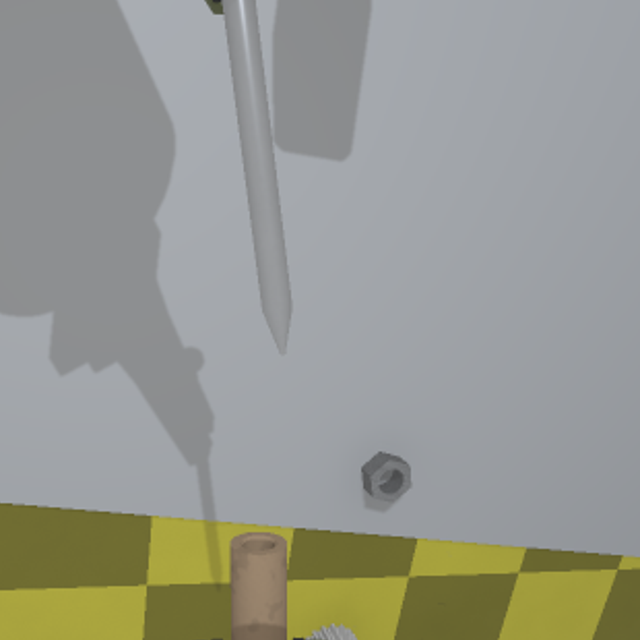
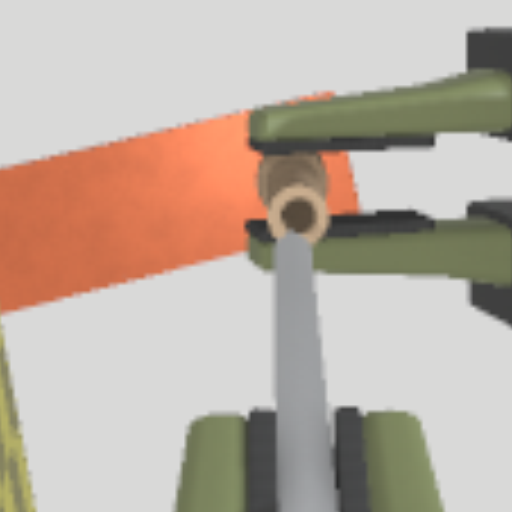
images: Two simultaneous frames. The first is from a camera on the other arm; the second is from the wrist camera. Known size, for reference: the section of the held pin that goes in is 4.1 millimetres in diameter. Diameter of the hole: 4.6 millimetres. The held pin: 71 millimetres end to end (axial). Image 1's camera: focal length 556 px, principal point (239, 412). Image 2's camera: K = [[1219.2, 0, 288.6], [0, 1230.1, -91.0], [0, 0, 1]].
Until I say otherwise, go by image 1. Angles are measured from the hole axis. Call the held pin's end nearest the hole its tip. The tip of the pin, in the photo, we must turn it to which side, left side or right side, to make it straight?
left
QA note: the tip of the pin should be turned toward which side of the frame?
Left
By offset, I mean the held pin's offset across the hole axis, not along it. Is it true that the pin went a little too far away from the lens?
Yes
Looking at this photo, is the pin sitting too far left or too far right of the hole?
It's sitting too far right.
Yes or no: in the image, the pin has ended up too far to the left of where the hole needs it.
No
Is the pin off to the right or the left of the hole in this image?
The right
